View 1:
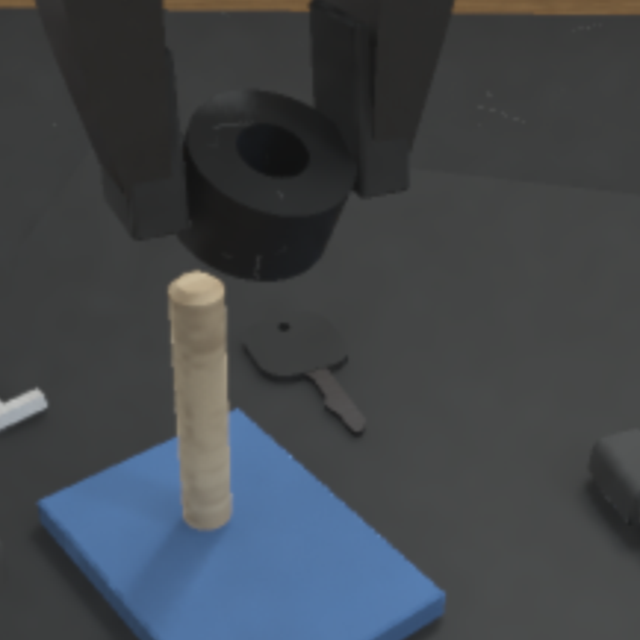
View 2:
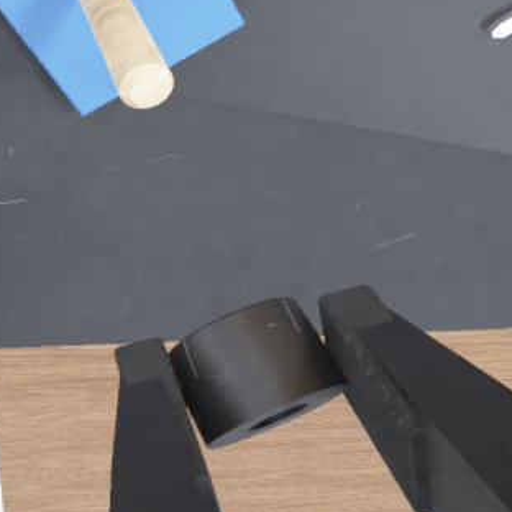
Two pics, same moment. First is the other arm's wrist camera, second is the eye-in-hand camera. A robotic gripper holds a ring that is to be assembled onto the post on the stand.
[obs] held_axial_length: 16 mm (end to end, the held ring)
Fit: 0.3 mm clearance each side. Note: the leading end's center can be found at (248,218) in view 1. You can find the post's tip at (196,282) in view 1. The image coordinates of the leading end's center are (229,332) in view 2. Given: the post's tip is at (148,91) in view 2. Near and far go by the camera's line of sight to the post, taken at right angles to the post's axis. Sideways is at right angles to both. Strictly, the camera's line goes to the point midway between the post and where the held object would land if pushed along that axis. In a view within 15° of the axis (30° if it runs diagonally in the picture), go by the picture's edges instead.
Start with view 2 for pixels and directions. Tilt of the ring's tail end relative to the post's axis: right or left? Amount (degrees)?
6° right
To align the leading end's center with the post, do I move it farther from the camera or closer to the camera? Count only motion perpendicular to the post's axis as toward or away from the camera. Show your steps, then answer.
View 2: leading end at (229,332), post at (148,91)
View 1: leading end at (248,218), post at (196,282)
Let g be the gap along the axis, d the offset away from view 2's camera, and s the offset to the right in view 2
s ≈ -5.2 mm
In view 2 it looks 48.5 mm out along the axis: 0.63 g + 0.77 d + 0.02 s = 48.5
In view 1 it looks 10.3 mm out along the axis: 0.83 g - 0.51 d + 0.23 s = 10.3
Solving: g = 35.0 mm, d = 34.5 mm
So: closer
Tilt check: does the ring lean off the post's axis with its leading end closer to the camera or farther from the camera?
closer
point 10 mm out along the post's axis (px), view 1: (194,240)
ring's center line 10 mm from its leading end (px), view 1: (263,177)
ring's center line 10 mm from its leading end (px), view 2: (258,383)
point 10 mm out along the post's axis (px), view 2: (163,121)
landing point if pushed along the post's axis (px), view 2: (173,204)
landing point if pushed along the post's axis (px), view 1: (251,381)
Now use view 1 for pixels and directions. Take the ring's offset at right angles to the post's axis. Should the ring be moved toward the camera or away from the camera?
away from the camera
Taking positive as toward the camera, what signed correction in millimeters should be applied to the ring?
-33.1 mm
